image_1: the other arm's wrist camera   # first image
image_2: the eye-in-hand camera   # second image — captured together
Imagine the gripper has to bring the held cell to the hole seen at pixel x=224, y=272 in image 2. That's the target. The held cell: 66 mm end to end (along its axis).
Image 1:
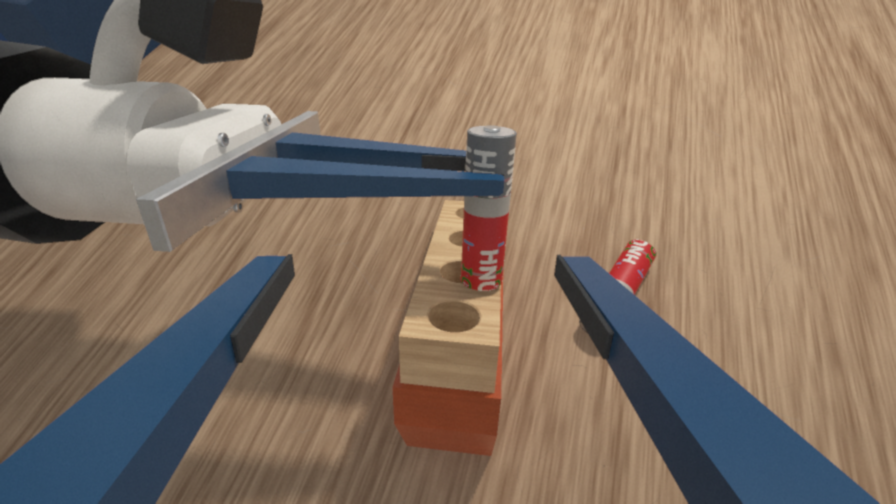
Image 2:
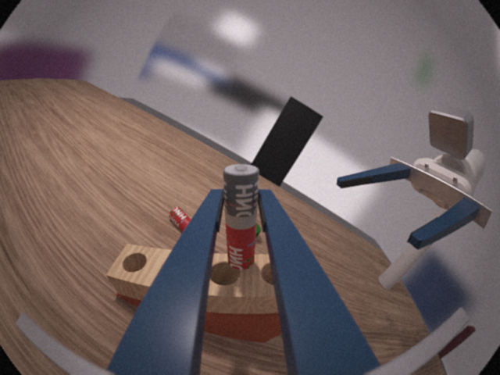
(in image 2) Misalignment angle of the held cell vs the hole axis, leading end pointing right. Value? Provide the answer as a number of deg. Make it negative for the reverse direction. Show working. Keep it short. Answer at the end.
Leading end at (241, 260)
50 mm back along its center line: (240, 195)
If it were straight, that would be at (240, 195)
The difference has a component of 0.0 px left
At about 1.85 px/mm, that's 0.0 / 1.85 = 0.0 mm
Its back end leans asin(0.0 / 50) = 0° that way
=> 0

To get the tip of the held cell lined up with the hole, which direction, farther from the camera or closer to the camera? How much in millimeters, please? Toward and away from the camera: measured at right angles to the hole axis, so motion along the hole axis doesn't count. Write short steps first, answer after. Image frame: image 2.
Image 2: leading end at (241, 260), hole at (224, 272)
Image 1: leading end at (481, 280), hole at (461, 270)
Let g be the gap along the axis, d the offset away from image 2's camera, and s the offset to the right in image 2
s ≈ 11.8 mm
In image 2 it looks 7.4 mm out along the axis: 0.64 g + 0.77 d - 0.06 s = 7.4
In image 1 it looks -3.8 mm out along the axis: 0.86 g + 0.01 d - 0.51 s = -3.8
Solving: g = 2.5 mm, d = 8.5 mm
=> 8.5 mm closer
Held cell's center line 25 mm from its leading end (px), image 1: (484, 228)
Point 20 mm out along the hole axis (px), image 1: (463, 232)
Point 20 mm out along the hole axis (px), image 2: (222, 251)
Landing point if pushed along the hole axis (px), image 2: (241, 262)
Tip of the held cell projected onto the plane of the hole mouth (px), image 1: (480, 285)

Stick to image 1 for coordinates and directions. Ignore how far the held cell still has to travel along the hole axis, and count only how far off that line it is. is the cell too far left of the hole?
no
